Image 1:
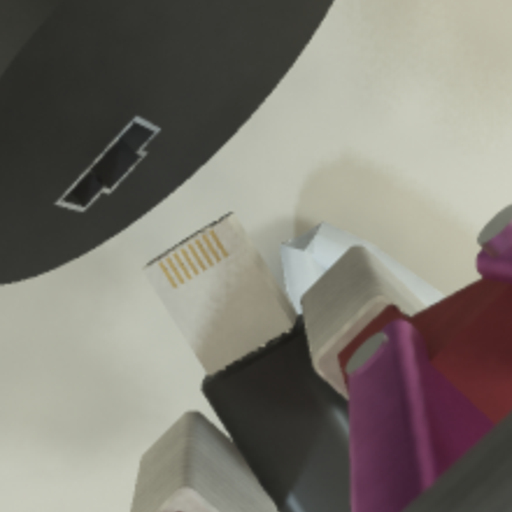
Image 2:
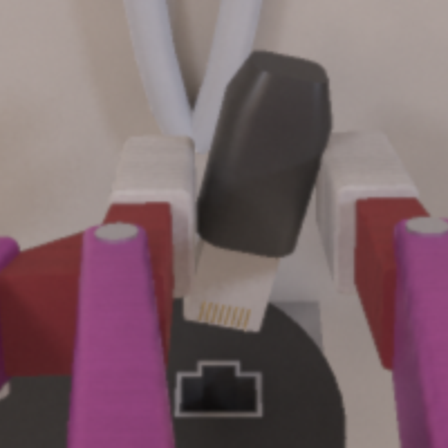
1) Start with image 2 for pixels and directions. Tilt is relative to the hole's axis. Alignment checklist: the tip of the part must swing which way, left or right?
right

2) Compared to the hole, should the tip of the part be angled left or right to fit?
Right.

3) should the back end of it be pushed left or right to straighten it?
left

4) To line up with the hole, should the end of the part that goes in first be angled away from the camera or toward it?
away

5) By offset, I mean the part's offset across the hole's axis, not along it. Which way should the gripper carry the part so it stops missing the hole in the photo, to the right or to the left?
It should carry it to the left.

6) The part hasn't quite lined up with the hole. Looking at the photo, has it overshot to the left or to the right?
It has overshot to the right.

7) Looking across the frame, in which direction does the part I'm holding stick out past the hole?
To the right.

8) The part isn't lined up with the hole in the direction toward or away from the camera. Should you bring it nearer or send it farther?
Nearer

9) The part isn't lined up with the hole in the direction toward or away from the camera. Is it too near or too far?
Too far

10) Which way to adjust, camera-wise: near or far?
Near.
